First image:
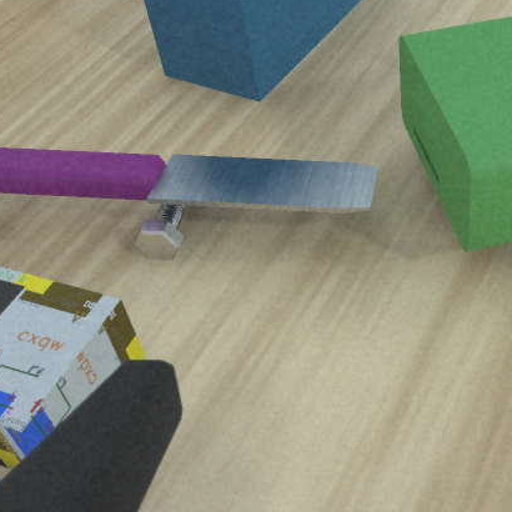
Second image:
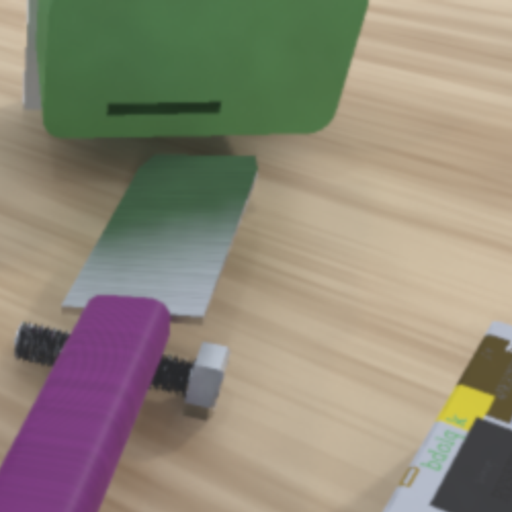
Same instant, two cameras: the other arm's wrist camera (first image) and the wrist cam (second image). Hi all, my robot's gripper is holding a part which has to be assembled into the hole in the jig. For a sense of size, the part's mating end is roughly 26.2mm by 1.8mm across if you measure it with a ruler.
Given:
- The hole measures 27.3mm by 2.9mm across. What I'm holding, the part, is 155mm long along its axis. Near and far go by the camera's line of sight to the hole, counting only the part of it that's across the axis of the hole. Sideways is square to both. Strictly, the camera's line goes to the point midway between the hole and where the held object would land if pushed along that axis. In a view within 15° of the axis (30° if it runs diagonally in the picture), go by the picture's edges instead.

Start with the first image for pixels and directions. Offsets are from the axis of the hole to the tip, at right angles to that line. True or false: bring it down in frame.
False
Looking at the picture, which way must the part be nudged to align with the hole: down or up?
Up
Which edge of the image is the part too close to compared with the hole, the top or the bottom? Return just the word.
bottom
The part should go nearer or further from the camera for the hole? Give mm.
Further, 3.4 mm.
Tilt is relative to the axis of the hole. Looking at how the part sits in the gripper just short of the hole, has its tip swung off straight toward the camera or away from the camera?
Its tip has swung 15° toward the camera.
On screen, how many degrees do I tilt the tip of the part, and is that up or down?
14°, up
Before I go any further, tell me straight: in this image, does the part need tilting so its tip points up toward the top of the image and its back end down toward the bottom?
Yes
